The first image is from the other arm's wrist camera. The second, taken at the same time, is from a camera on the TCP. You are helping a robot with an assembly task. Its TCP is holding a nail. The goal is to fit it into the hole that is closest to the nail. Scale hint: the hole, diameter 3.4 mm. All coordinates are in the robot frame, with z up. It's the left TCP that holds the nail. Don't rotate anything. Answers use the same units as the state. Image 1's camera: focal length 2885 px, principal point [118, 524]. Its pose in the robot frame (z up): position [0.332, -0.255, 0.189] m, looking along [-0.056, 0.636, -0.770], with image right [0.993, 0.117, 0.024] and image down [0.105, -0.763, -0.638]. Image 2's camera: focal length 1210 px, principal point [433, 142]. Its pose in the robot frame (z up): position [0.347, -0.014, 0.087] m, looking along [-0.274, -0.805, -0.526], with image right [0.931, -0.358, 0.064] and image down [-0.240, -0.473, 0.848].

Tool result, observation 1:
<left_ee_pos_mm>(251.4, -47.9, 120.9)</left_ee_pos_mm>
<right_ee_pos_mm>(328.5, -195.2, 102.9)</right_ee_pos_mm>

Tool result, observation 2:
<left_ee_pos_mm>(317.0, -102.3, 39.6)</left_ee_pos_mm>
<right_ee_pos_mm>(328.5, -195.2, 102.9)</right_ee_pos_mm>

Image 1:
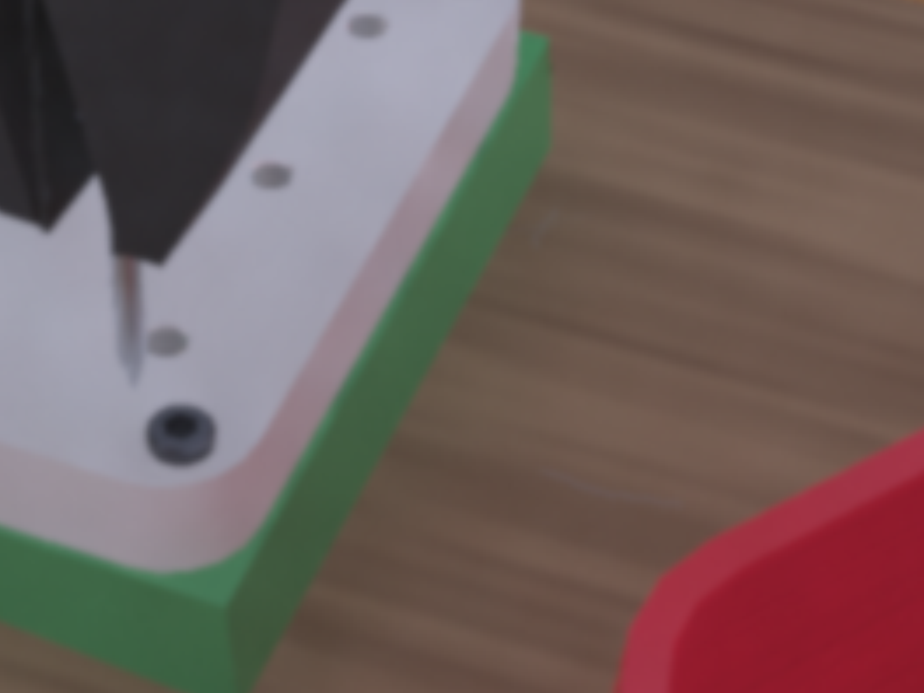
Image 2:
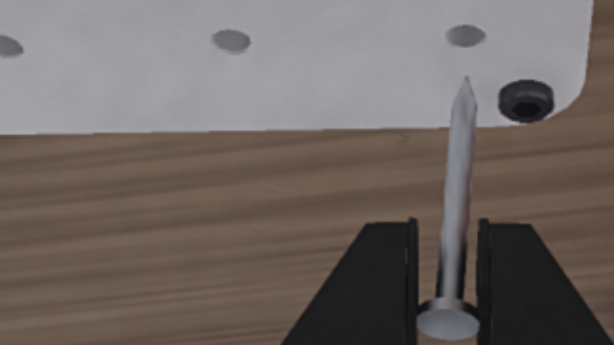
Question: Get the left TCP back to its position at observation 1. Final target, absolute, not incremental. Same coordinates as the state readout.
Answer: (251.4, -47.9, 120.9)

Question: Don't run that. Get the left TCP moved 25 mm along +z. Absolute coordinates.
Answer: (317.0, -102.3, 64.6)
